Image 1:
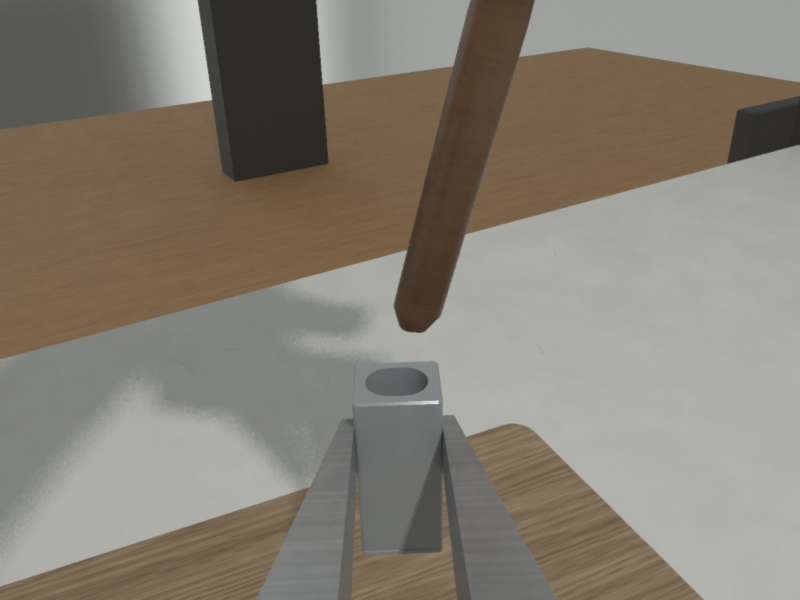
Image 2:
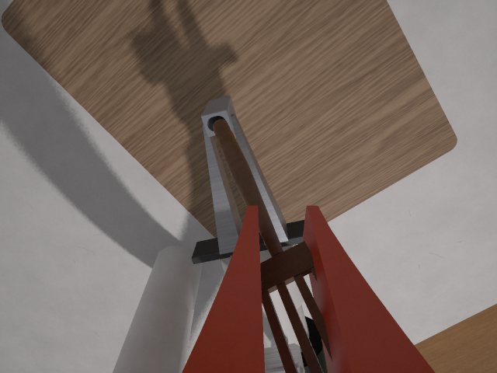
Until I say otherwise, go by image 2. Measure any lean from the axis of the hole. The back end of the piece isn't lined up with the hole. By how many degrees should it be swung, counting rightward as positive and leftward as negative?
-15°

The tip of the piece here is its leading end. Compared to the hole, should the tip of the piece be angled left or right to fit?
Right.

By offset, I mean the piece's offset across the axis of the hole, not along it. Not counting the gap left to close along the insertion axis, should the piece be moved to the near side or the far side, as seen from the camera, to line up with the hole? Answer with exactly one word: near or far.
far

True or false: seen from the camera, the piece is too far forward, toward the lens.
True

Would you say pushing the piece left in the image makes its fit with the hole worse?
No

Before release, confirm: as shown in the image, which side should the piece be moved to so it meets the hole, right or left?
Left

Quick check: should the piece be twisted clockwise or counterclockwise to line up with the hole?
clockwise

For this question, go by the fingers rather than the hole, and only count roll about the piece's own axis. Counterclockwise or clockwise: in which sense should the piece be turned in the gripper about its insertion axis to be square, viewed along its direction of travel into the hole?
Clockwise

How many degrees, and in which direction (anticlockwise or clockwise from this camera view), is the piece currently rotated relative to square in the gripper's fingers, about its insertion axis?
24°, anticlockwise

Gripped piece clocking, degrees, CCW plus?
+24°
